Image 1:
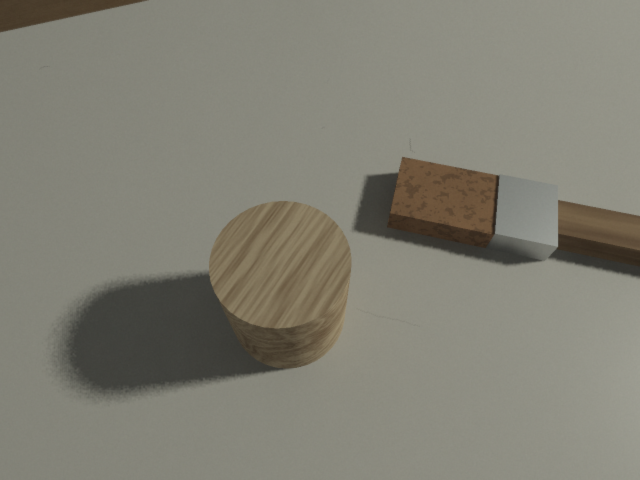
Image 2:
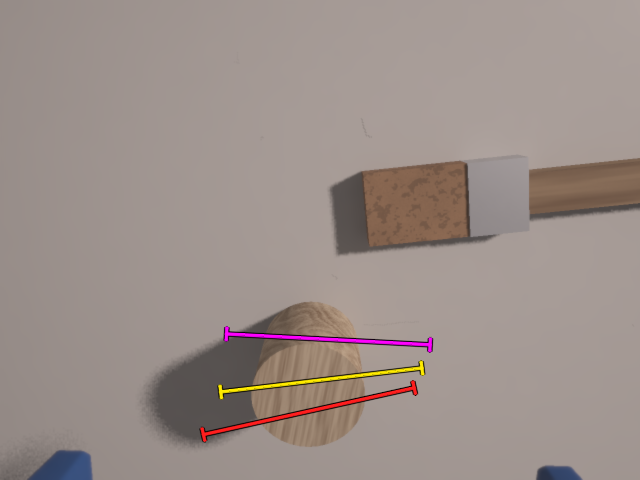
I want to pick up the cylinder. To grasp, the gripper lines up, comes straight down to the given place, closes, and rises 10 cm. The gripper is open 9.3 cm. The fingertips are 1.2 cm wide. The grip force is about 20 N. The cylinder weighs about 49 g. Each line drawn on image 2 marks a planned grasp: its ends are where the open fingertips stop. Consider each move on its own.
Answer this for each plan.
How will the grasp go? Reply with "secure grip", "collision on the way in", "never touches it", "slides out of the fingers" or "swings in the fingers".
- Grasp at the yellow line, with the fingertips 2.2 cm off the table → secure grip
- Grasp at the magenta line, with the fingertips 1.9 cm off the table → secure grip
